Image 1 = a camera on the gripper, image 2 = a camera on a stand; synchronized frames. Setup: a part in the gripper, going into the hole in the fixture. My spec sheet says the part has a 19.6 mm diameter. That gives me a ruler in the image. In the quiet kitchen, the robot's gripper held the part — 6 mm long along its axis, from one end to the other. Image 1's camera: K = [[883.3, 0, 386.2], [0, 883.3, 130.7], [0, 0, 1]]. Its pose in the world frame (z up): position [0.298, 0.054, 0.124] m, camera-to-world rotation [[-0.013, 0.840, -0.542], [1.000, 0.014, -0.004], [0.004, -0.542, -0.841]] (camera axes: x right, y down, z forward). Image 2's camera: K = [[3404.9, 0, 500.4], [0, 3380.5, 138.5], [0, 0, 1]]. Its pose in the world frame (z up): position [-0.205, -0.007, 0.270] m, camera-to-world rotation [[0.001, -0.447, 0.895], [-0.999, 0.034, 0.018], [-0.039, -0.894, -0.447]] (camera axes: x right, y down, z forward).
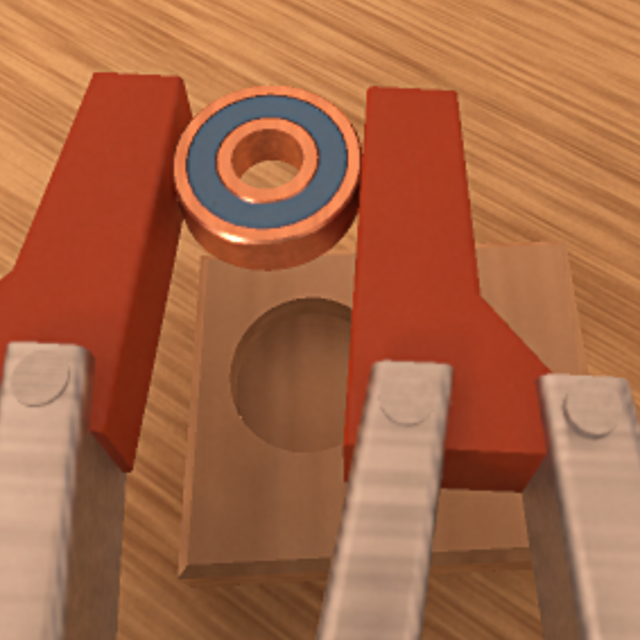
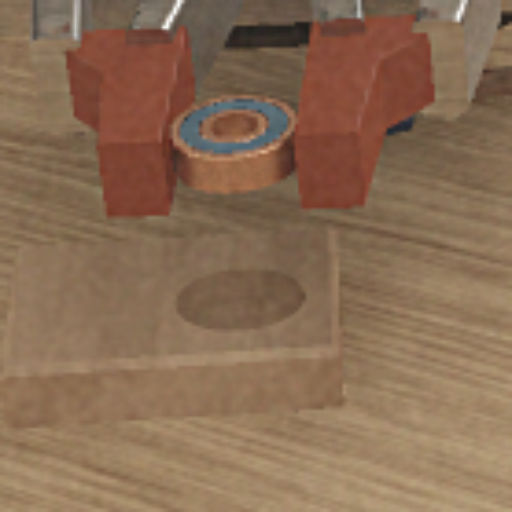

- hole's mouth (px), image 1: [308, 371]
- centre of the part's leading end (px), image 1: [271, 189]
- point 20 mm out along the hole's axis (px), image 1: [296, 315]
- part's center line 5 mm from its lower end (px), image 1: [268, 163]
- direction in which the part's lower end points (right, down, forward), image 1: [-0.03, 0.58, 0.81]
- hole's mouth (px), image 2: [240, 299]
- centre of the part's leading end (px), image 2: [237, 160]
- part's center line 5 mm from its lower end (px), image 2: [234, 131]
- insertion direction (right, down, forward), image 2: [0.04, 0.89, 0.45]
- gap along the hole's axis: 29.8 mm
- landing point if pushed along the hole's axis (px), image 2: [252, 331]
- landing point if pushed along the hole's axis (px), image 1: [294, 295]
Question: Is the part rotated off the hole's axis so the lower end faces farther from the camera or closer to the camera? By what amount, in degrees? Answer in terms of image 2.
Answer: farther, 2°
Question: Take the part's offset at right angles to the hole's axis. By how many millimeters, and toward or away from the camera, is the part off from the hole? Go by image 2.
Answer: 10.7 mm toward the camera.
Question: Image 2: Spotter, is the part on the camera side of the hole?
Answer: Yes
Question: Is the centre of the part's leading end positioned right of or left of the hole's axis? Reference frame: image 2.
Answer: right
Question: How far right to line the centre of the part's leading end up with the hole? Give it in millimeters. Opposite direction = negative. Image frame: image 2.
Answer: -1.4
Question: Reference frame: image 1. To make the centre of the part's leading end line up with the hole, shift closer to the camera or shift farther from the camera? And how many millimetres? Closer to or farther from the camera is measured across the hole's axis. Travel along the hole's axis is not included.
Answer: closer, 10.8 mm
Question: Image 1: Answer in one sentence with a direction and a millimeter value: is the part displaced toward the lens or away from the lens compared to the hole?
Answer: It is displaced 10.8 mm away from the lens.
